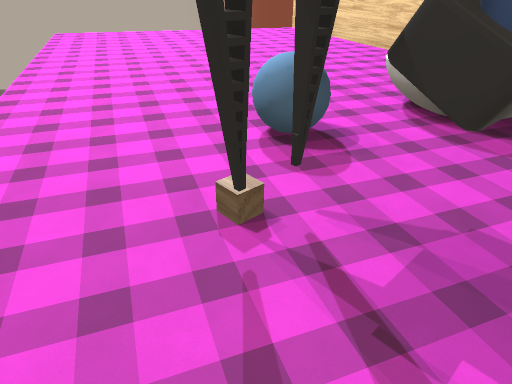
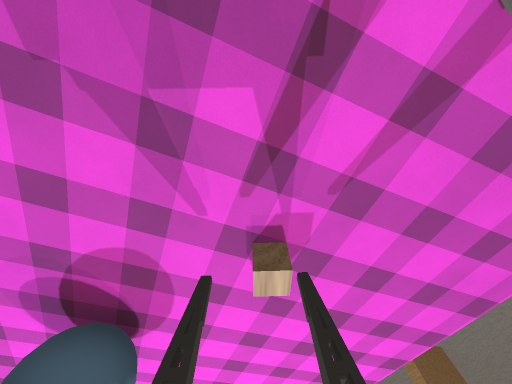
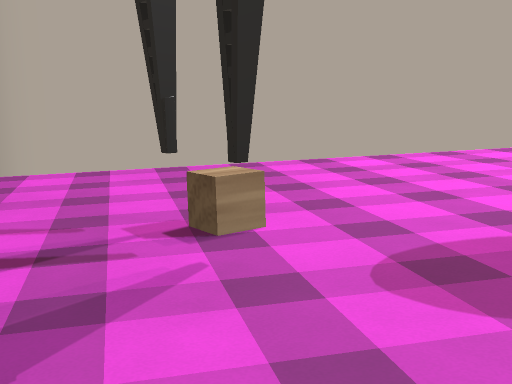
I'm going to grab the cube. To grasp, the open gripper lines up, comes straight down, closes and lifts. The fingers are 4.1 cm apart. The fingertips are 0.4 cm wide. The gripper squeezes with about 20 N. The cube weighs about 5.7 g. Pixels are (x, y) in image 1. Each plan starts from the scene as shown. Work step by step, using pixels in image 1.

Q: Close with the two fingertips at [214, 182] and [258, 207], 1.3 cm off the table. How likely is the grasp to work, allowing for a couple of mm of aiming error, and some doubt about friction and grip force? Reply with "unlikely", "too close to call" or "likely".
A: Way in: clear.
The fingers overlap it by 0.8 cm from their tips.
Width at the pads: 2.1 cm
Once gripped, the pads press on it head-on.
Weight: about 5.7 g
Center of mass: [239, 197], 0.2 cm horizontally from the middle of where it's gripped
The pads can hold that.
Answer: likely

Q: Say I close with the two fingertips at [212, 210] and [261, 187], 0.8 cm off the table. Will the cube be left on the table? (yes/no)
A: Way in: clear.
The fingers overlap it by 1.3 cm from their tips.
Width at the pads: 2.0 cm
Once gripped, the pads press on it head-on.
Weight: about 5.7 g
Center of mass: [239, 197], 0.2 cm horizontally from the middle of where it's gripped
The pads can hold that.
Answer: no

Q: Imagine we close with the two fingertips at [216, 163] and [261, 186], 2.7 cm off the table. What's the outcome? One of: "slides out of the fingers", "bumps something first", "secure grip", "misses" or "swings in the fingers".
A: Way in: clear.
Between the pads: nothing. They close 0.6 cm short of it.
Answer: misses

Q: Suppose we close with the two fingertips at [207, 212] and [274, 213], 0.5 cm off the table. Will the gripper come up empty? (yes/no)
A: Way in: clear.
The fingers overlap it by 1.7 cm from their tips.
They meet a corner or a slope.
That's too steep for friction to hold.
Answer: yes

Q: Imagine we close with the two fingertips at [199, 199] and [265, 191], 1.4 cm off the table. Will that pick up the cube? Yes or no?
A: Way in: clear.
The fingers overlap it by 0.7 cm from their tips.
Width at the pads: 2.5 cm
Once gripped, the pads press on it about 20° from head-on.
Weight: about 5.7 g
Center of mass: [239, 197], 0.3 cm horizontally from the middle of where it's gripped
The pads can hold that.
Answer: Yes
